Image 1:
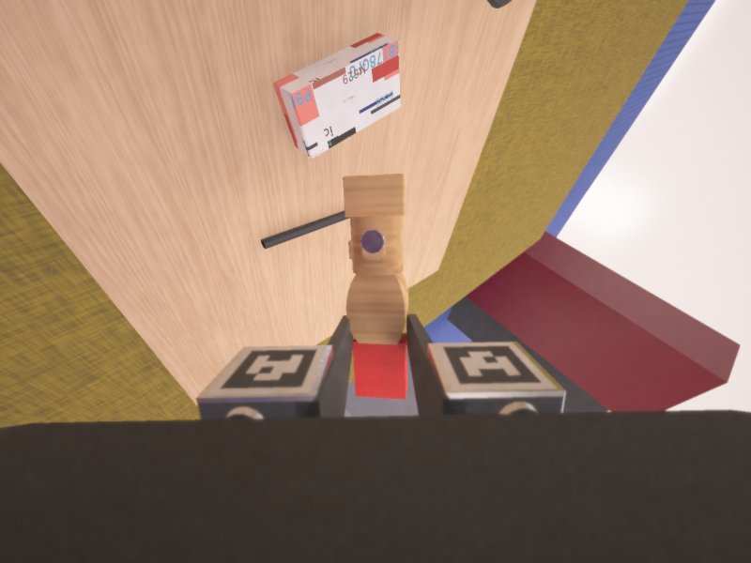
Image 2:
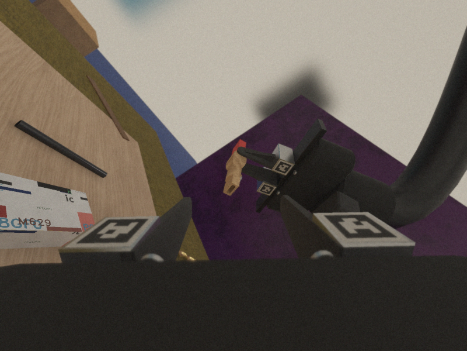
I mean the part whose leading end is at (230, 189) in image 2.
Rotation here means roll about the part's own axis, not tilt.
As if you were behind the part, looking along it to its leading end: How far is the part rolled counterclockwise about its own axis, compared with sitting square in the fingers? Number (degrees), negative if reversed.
10

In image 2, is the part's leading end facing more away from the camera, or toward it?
toward

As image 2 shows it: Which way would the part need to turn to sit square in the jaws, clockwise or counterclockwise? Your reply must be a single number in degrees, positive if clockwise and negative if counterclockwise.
-10
